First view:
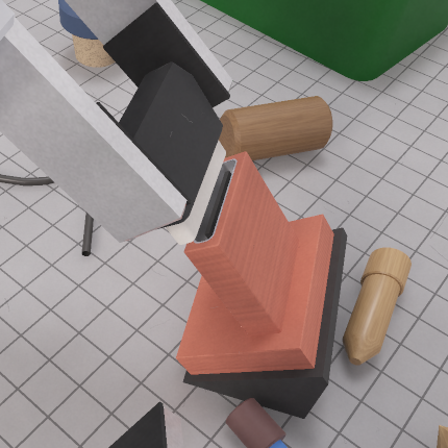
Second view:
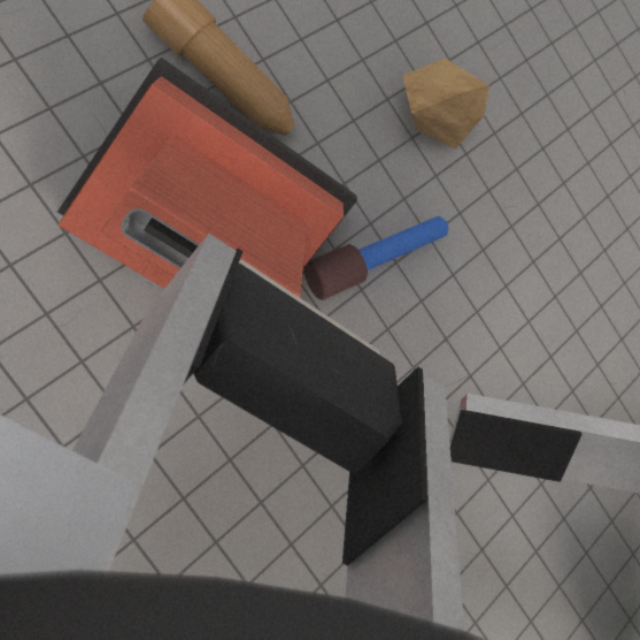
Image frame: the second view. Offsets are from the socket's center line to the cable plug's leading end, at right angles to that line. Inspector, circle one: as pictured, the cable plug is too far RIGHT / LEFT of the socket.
Right

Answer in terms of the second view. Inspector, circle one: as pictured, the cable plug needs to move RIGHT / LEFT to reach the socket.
Left
